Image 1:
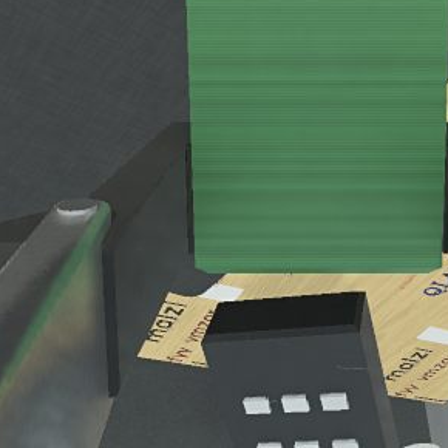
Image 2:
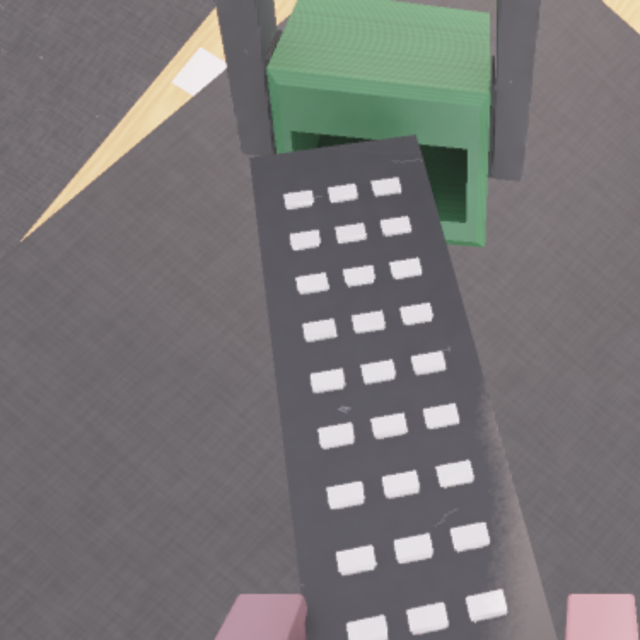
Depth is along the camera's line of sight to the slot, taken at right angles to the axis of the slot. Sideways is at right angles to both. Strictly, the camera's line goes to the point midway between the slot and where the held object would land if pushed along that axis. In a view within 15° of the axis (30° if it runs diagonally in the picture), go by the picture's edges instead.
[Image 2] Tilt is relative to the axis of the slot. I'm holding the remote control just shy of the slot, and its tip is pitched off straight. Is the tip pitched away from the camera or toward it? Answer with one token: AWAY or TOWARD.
TOWARD
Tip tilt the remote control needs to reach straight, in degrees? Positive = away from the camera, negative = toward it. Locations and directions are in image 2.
+6°
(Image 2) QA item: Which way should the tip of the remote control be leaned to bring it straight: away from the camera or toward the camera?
The tip should be leaned 6° away from the camera.
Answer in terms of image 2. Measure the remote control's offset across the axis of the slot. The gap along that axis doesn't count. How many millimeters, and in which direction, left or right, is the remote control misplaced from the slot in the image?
8 mm, left
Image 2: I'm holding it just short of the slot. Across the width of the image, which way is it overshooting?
To the left.
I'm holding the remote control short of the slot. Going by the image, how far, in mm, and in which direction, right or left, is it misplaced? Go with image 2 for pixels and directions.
8 mm, left
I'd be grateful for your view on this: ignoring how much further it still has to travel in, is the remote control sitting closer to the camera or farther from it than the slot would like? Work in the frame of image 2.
closer
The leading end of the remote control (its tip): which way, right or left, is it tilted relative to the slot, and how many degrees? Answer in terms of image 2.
Left, 13°
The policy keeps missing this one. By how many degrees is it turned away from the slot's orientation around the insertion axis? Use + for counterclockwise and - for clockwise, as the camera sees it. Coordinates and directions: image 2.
9°
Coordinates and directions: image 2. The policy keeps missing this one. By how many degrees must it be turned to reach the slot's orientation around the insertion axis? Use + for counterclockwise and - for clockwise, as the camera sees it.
-9°
